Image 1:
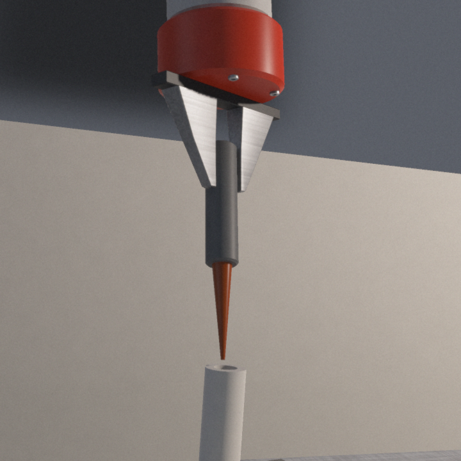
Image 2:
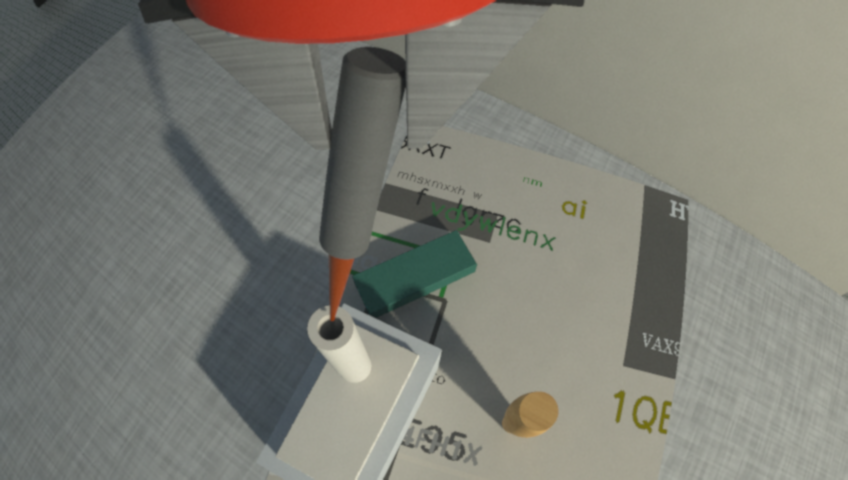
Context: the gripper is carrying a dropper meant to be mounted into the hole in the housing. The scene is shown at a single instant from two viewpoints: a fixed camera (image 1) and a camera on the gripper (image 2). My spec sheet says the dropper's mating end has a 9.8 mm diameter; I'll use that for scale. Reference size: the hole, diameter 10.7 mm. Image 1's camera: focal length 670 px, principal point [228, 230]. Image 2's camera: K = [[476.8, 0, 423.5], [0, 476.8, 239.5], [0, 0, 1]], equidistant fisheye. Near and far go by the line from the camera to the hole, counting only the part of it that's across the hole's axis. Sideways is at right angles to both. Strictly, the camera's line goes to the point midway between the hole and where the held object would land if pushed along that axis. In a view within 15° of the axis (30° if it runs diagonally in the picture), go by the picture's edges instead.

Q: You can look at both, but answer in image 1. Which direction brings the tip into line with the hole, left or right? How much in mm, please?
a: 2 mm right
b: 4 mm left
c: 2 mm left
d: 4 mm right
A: a
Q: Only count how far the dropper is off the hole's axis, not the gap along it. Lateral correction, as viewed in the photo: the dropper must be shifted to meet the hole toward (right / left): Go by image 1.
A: Right
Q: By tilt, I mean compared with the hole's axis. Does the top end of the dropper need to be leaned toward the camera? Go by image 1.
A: Yes
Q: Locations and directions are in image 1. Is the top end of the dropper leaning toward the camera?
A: No
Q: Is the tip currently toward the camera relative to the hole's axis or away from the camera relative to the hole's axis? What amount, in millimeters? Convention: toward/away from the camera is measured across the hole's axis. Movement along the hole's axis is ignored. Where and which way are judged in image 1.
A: away, 2 mm
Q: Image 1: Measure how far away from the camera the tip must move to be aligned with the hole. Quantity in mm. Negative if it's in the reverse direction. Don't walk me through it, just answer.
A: -2
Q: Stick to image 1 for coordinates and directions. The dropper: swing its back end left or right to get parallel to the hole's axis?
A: right
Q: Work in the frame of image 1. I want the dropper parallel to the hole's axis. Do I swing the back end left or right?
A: right
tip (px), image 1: [222, 359]
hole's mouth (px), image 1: [225, 367]
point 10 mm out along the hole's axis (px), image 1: [227, 345]
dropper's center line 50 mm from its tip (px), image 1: [221, 255]
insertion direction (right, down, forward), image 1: [-0.07, 1.00, -0.02]
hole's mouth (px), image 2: [330, 327]
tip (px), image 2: [332, 319]
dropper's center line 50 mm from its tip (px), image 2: [345, 232]
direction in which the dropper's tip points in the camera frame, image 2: [-0.23, 0.67, 0.71]
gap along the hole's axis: 3 mm
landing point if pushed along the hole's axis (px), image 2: [333, 321]
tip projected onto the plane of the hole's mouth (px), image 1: [222, 366]
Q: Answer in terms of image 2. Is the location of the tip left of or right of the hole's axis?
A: right
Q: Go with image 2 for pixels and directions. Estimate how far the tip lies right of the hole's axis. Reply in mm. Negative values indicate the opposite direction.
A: 2
